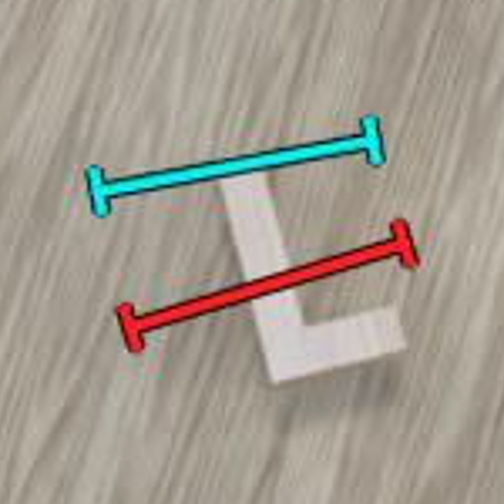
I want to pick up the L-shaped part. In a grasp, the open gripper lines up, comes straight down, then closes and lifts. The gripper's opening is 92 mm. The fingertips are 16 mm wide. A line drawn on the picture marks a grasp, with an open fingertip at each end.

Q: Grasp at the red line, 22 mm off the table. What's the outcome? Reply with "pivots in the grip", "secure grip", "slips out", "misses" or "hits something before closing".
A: secure grip
